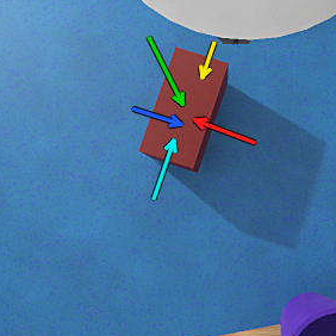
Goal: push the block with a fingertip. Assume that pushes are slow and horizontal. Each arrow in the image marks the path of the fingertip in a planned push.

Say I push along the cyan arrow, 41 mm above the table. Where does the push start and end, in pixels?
From [153, 198] to [173, 140]

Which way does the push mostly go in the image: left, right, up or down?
up

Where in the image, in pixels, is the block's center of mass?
[187, 114]

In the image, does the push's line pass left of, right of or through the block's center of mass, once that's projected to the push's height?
Through it

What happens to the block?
It slides along with almost no turn.
